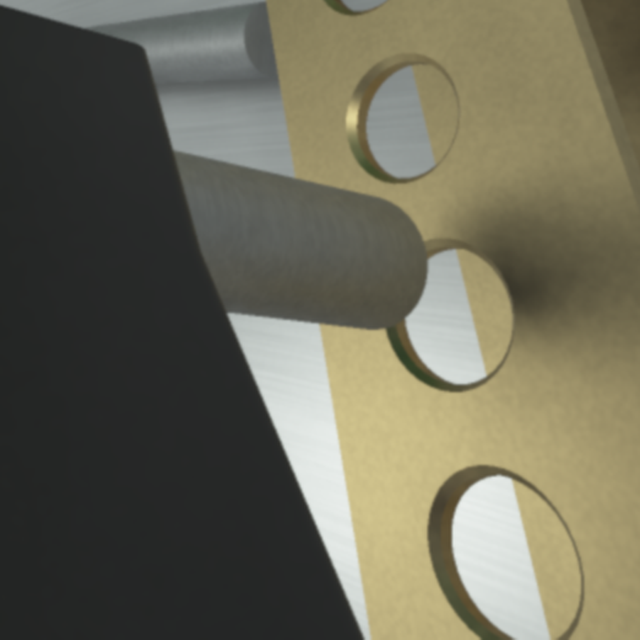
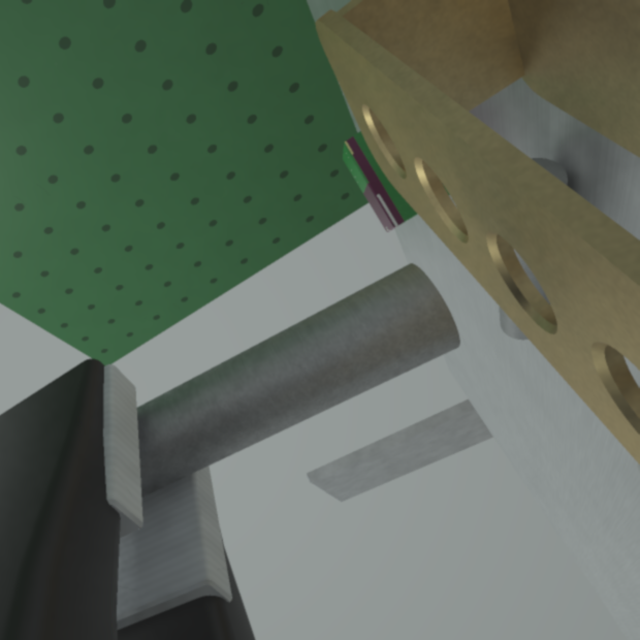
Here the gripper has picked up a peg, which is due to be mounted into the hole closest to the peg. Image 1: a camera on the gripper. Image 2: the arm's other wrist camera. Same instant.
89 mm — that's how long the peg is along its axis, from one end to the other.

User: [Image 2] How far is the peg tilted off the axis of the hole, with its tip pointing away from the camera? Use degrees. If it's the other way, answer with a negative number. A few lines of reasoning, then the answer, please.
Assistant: Tip at (433, 305)
30 mm back along its center line: (248, 398)
If it were straight, that would be at (253, 401)
The difference has a component of 4.5 px toward the camera
At about 1.29 px/mm, that's 4.5 / 1.29 = 3.5 mm
Its rear end leans asin(3.5 / 30) = 7° that way, so its tip points away from the camera
Answer: 7
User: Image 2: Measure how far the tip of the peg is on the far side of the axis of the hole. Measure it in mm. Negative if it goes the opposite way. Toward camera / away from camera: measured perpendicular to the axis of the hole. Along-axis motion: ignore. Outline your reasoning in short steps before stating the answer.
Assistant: Image 2: tip at (433, 305), hole at (520, 282)
Image 1: tip at (365, 261), hole at (444, 312)
Let g be the gap along the axis, d the offset away from image 2's camera, and s the offset downward in image 2
s ≈ -2.8 mm
In image 2 it looks 10.4 mm out along the axis: 0.98 g + 0.2 d = 10.4
In image 1 it looks 7.7 mm out along the axis: 0.61 g + 0.73 d + 0.3 s = 7.7
Solving: g = 9.9 mm, d = 3.4 mm
Answer: 3.4
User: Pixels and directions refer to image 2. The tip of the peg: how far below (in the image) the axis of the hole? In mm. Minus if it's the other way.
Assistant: -2.8
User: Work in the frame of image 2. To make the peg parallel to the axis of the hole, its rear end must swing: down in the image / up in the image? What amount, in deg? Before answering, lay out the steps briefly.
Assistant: Tip at (433, 305)
30 mm back along its center line: (248, 398)
If it were straight, that would be at (253, 401)
The difference has a component of 4.8 px up in the image
At about 6.11 px/mm, that's 4.8 / 6.11 = 0.8 mm
Its rear end leans asin(0.8 / 30) = 2° that way, so its tip points down in the image
Answer: Down, 2°
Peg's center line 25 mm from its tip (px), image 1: (202, 232)
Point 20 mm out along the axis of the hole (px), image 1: (307, 288)
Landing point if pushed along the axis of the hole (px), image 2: (504, 267)
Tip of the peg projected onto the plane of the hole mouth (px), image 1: (430, 274)
